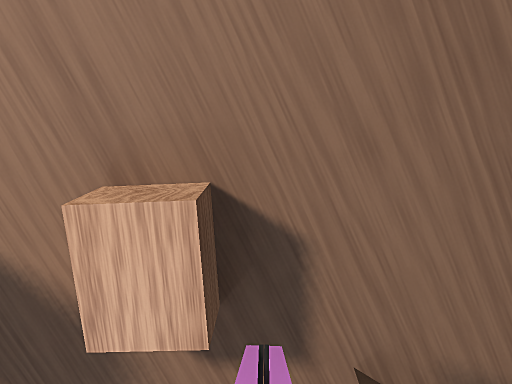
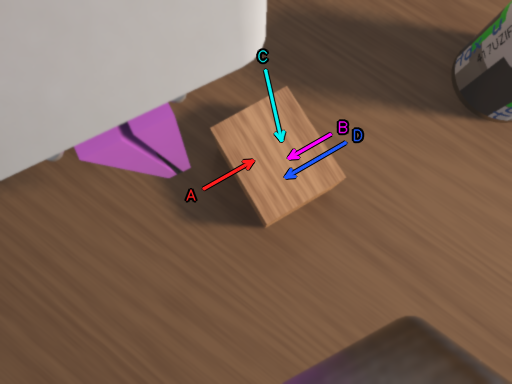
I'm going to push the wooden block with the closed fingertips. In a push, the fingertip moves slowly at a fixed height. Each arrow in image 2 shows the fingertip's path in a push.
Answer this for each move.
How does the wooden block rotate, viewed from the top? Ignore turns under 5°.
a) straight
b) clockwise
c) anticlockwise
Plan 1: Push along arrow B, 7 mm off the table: a
